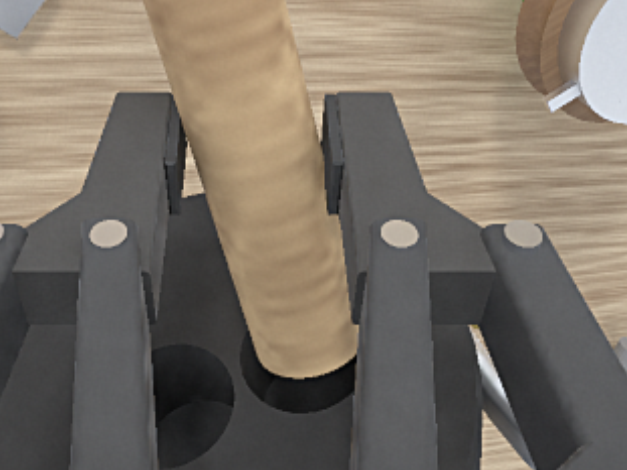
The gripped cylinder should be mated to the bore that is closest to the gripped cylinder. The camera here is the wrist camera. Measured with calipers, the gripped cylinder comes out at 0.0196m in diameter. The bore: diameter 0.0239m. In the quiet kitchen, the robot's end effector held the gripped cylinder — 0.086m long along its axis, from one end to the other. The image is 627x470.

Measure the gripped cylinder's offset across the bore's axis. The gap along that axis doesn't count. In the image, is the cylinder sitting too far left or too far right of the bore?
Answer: Right
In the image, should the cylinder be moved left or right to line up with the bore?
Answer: Left
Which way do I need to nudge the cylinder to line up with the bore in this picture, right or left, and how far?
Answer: Left, 1.7 mm
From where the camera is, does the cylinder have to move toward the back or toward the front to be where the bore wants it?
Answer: back
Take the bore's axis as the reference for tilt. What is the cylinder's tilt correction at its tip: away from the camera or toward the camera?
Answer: The tip needs 19.8° away from the camera.
